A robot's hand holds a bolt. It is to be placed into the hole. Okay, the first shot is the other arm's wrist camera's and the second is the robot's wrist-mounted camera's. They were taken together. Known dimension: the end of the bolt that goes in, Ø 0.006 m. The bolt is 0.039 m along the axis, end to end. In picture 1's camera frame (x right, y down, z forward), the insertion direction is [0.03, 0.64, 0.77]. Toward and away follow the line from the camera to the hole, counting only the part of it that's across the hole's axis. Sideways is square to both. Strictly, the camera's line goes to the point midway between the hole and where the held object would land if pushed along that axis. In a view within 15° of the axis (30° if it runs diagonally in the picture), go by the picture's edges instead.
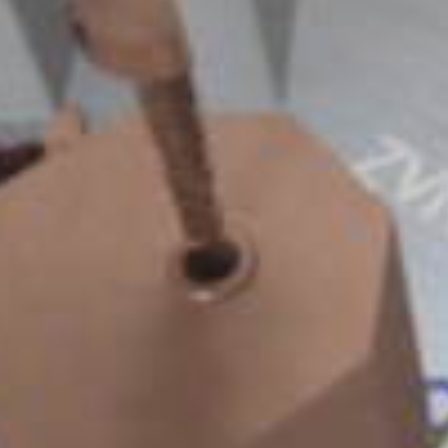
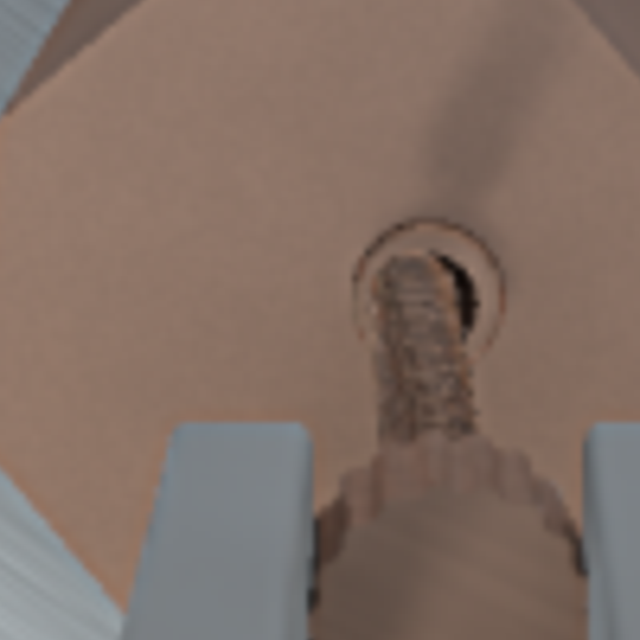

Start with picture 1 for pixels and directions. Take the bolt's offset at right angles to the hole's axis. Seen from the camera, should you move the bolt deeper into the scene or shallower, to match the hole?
Shallower

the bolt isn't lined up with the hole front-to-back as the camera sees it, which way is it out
back, away from the camera

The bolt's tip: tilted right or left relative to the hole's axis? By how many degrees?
3.0 degrees left

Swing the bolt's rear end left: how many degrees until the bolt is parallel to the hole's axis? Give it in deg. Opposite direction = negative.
+3.0

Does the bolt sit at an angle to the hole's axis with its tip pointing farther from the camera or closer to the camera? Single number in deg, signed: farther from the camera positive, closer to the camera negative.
+2.4
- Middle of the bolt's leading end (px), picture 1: (198, 227)
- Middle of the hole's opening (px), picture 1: (211, 260)
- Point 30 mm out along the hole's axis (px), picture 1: (153, 86)
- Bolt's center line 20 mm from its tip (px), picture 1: (171, 115)
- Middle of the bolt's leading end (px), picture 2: (411, 294)
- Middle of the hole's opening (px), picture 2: (427, 304)
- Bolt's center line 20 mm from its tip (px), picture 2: (428, 441)
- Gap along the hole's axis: 3.6 mm
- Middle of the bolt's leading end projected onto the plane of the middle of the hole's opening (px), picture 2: (412, 272)
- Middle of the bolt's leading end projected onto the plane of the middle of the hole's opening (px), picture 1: (205, 245)
